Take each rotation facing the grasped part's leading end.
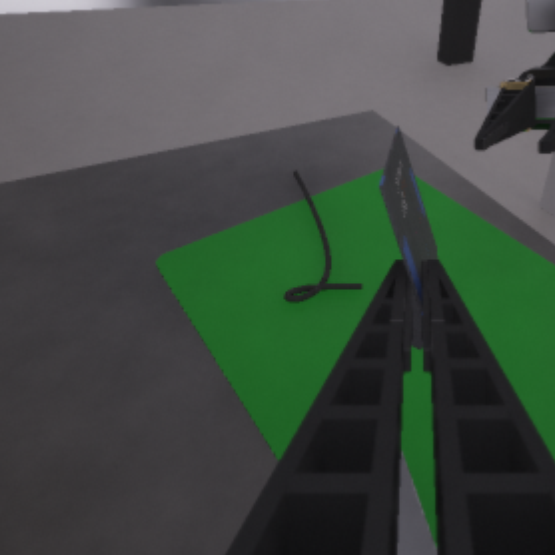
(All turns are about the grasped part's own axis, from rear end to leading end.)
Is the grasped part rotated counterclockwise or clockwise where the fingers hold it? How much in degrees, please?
Clockwise, 17 deg
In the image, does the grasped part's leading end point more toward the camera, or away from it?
Away
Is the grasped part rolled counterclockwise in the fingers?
No
